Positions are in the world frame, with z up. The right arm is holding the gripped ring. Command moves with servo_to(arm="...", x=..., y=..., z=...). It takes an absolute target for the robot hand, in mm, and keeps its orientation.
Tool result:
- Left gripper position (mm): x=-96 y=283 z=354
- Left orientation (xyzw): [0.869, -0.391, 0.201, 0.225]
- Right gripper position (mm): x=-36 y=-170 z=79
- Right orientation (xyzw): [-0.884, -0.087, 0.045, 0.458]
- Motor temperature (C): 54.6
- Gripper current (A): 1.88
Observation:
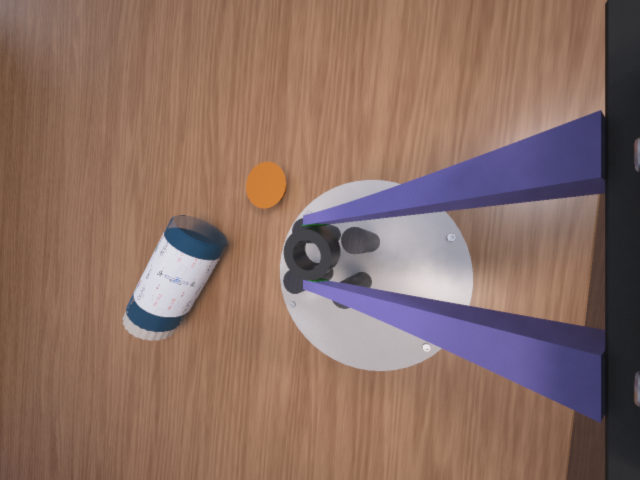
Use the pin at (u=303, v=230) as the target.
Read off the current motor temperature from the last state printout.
54.6 C

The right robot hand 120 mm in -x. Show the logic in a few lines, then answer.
Now at x=-36 y=-170 z=79
Move by x=-120 y=0 z=0
x: -36 - 120 = -156
y: -170 + 0 = -170
z: 79 + 0 = 79
Answer: servo_to(arm="right", x=-156, y=-170, z=79)
